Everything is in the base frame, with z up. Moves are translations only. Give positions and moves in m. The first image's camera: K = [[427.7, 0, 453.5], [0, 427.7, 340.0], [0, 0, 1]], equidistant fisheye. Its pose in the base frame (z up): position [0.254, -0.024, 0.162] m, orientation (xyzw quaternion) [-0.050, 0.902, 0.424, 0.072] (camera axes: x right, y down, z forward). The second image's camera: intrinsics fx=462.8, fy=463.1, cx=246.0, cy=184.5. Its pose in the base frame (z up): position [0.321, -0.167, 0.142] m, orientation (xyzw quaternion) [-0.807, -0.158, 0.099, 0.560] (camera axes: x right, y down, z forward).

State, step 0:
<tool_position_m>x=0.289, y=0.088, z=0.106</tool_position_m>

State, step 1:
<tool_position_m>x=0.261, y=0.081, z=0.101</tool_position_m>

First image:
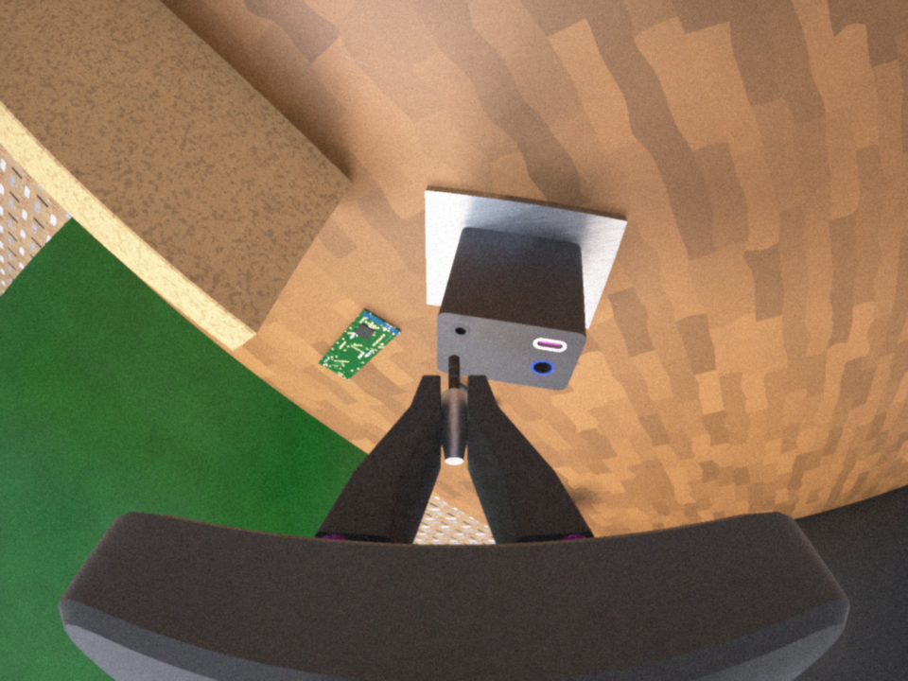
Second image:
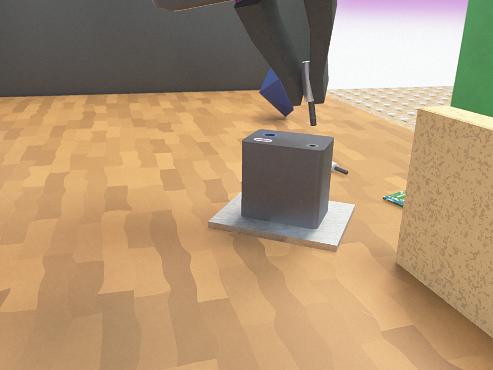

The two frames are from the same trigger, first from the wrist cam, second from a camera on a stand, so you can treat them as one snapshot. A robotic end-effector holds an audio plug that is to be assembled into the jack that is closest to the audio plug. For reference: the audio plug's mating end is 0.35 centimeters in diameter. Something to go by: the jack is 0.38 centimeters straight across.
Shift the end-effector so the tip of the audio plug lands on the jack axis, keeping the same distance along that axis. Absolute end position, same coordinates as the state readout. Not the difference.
x=0.261, y=0.082, z=0.101

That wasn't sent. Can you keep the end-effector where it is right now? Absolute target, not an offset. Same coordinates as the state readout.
x=0.261, y=0.081, z=0.101

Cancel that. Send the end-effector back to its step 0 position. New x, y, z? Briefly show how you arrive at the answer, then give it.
Now at x=0.261, y=0.081, z=0.101
Move by x=0.028, y=0.007, z=0.005
x: 0.261 + 0.028 = 0.289
y: 0.081 + 0.007 = 0.088
z: 0.101 + 0.005 = 0.106
Answer: x=0.289, y=0.088, z=0.106
